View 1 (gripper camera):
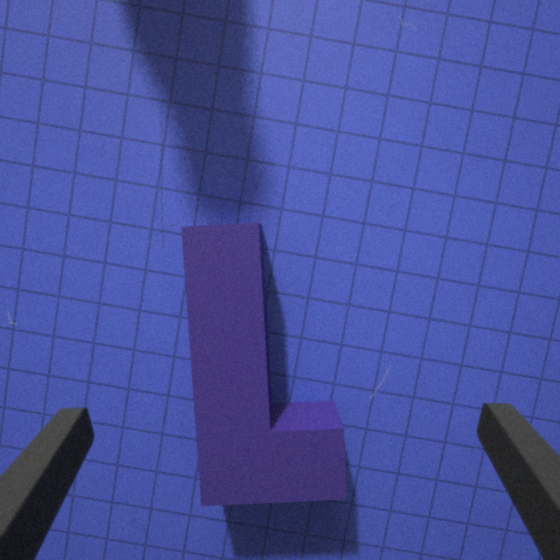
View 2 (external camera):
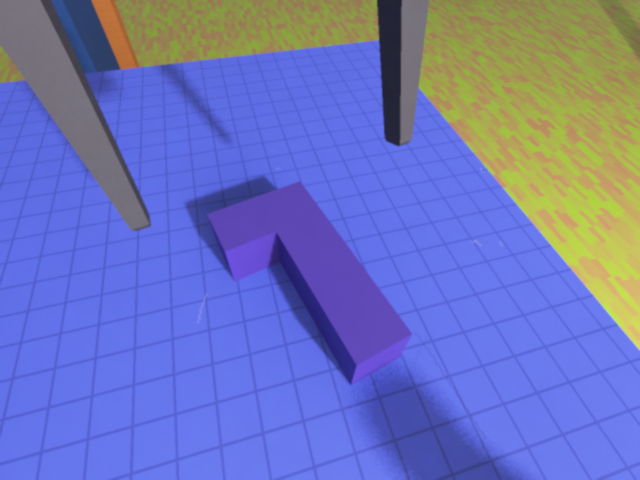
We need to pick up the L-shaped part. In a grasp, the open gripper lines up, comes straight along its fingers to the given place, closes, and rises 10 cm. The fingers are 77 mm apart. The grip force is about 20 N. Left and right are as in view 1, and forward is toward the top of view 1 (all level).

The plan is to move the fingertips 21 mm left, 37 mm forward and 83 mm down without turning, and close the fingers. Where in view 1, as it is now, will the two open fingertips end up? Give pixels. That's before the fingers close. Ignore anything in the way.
(131, 239) and (328, 237)

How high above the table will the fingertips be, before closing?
7 mm

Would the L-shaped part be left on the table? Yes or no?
No
